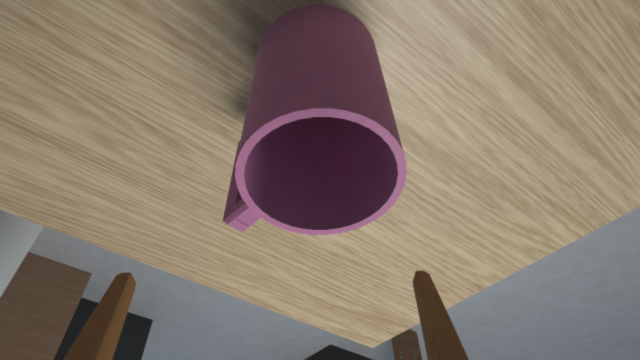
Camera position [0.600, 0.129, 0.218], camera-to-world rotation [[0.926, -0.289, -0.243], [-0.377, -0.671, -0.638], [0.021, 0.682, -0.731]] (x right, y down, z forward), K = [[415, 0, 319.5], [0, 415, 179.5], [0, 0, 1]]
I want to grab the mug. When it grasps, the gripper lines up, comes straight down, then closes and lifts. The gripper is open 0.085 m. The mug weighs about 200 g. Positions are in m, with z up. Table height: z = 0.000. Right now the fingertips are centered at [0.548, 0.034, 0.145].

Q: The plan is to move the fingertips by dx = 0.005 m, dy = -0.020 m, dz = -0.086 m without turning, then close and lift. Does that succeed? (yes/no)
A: yes

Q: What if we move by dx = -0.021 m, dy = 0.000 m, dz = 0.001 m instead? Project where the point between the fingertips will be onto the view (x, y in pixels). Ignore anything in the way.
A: [214, 294]

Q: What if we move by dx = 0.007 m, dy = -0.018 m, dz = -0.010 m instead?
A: [318, 274]

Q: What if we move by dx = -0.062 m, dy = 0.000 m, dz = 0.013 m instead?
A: [95, 358]

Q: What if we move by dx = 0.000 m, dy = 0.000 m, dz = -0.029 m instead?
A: [279, 208]

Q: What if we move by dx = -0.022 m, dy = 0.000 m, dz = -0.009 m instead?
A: [217, 269]

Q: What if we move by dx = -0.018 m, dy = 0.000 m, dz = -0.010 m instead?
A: [229, 263]

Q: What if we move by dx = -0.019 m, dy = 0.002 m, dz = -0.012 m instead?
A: [223, 257]
